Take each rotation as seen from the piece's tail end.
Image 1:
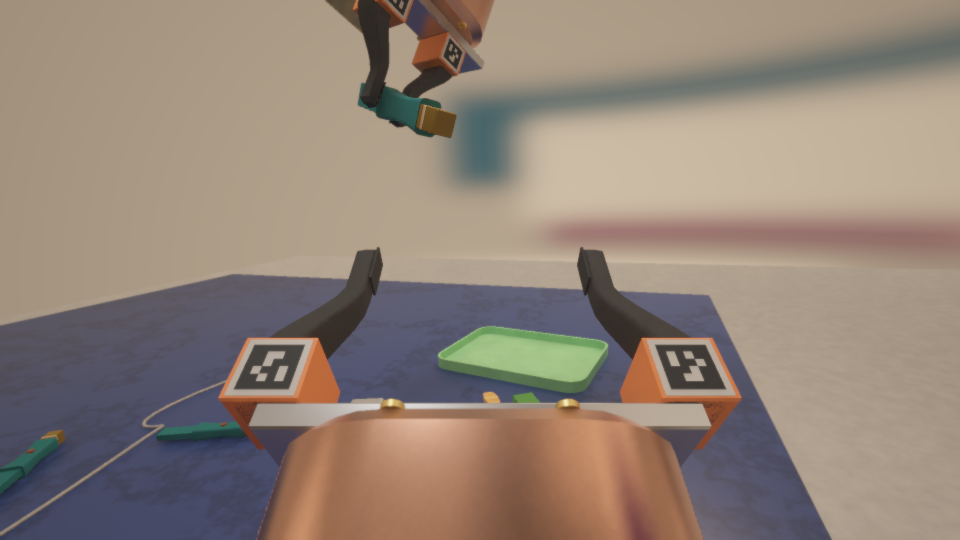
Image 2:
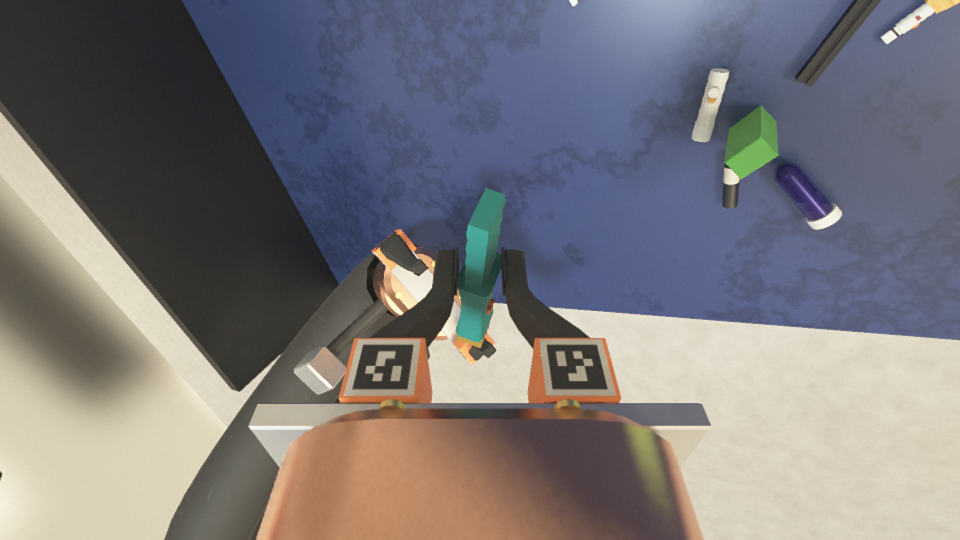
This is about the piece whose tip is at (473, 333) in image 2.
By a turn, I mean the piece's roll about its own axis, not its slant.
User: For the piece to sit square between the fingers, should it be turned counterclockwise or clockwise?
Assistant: Counterclockwise
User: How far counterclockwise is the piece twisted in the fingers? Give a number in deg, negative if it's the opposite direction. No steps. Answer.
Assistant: -21
